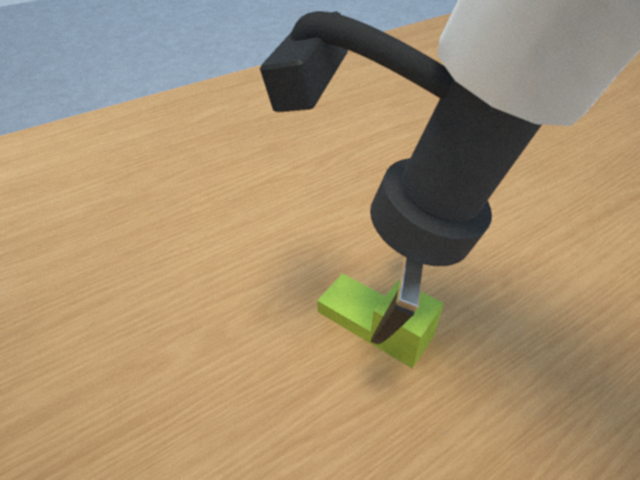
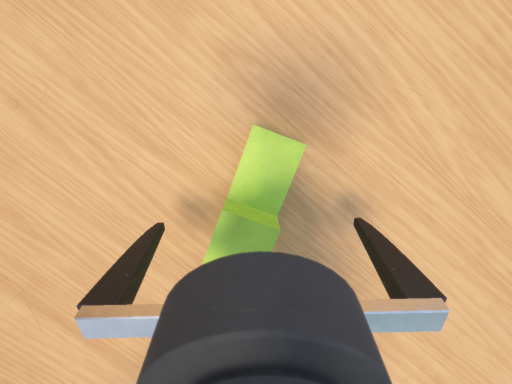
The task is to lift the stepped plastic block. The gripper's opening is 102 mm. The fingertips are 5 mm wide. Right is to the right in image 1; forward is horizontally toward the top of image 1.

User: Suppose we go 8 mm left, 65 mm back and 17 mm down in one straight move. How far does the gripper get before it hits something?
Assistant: About 40 mm
